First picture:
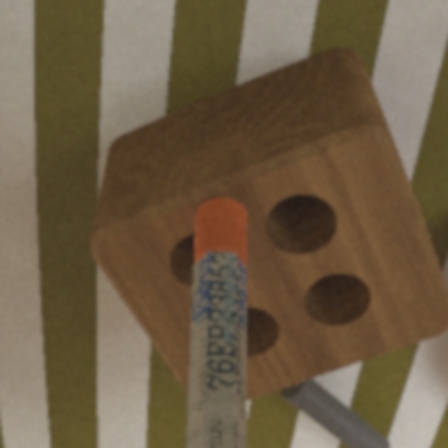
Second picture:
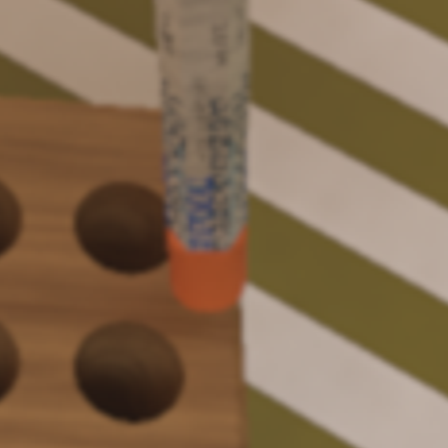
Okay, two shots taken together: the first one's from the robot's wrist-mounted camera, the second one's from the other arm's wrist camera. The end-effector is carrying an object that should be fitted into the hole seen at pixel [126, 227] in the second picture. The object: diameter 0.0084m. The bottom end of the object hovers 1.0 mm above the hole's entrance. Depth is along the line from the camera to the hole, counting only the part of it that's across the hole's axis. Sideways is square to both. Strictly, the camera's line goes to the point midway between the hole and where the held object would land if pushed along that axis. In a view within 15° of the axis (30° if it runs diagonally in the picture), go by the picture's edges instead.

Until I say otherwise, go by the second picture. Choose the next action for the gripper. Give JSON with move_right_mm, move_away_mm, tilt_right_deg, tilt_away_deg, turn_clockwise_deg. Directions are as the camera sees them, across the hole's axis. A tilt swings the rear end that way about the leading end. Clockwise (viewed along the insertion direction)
{"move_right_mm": -11.2, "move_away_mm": 3.4, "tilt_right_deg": 15, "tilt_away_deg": -3, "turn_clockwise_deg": 0}
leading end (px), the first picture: (221, 210)
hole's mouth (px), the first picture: (204, 261)
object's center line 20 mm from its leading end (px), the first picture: (219, 307)
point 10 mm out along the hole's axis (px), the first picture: (204, 296)
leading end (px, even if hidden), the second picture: (208, 286)
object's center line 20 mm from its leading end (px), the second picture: (206, 178)
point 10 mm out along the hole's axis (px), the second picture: (142, 185)
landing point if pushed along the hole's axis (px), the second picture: (206, 289)
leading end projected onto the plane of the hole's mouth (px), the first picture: (221, 207)

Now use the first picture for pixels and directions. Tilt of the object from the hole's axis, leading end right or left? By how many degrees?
2° right

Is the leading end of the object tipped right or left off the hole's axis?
right
